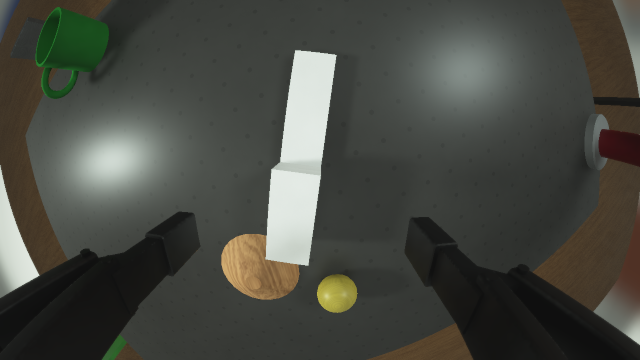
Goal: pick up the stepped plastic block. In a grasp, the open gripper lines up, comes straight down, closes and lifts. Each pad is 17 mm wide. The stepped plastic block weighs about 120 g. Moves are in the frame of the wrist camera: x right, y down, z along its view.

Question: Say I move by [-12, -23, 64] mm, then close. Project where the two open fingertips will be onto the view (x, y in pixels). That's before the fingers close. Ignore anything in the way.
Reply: [224, 183] and [360, 185]

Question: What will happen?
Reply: It's held firmly, and lifts cleanly.

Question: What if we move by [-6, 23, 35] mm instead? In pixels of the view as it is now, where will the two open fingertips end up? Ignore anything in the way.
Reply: [218, 252] and [376, 258]

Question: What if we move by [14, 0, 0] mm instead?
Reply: [222, 232] and [432, 234]

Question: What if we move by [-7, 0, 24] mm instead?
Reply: [207, 222] and [380, 227]

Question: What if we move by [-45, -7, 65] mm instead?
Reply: [189, 202] and [315, 207]
